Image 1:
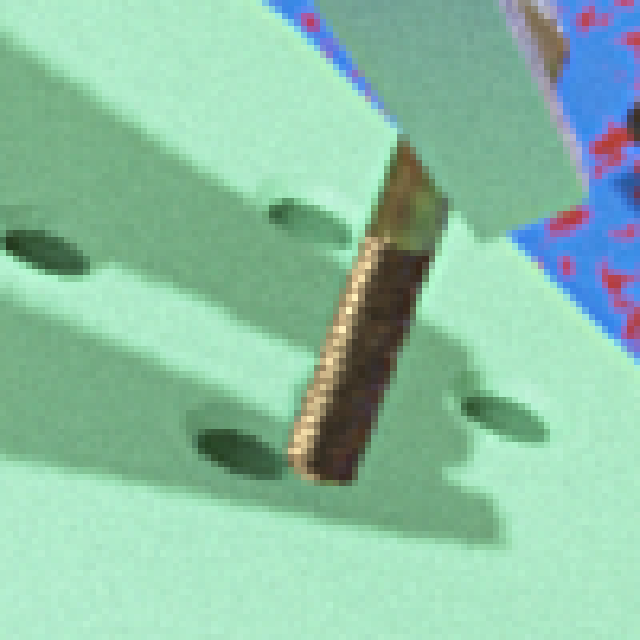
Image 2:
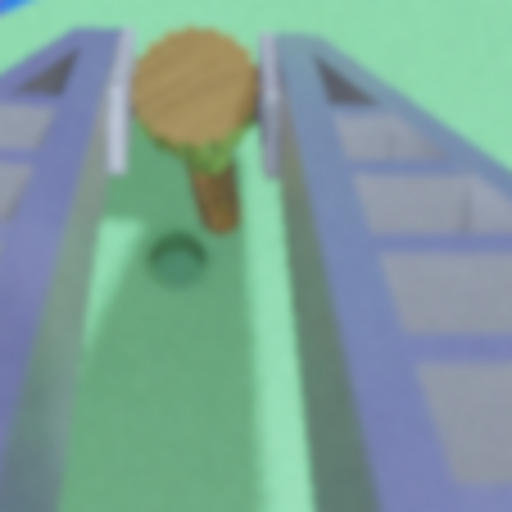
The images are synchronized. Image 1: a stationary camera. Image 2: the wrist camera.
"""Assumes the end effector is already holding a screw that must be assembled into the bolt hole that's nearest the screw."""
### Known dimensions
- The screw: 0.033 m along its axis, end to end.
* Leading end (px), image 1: [319, 469]
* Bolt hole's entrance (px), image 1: [245, 442]
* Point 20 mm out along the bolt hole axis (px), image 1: [345, 184]
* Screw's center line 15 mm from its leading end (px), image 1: [392, 264]
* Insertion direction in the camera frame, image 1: [-0.36, 0.83, 0.42]
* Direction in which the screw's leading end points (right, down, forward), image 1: [-0.34, 0.88, 0.33]
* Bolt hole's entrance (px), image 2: [178, 253]
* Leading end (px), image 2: [220, 214]
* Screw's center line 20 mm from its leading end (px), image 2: [205, 141]
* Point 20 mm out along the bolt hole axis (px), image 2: [178, 185]
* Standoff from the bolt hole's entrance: 2 mm
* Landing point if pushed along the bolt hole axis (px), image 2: [220, 221]
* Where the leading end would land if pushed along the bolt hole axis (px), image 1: [309, 494]
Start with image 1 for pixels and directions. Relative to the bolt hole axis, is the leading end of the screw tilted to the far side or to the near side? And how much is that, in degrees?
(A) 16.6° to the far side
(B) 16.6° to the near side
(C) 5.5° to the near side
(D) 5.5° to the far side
C
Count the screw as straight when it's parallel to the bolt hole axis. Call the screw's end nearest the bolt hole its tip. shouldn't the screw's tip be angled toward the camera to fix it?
no
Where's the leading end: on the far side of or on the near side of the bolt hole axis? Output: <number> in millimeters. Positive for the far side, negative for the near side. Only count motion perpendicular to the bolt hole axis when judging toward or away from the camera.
-3
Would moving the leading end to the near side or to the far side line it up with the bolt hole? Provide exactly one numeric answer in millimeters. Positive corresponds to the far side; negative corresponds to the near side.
3
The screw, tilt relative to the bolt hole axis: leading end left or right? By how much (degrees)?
Right, 1.5°
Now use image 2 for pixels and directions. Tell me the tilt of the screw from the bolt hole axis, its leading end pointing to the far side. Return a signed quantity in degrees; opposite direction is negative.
0.1
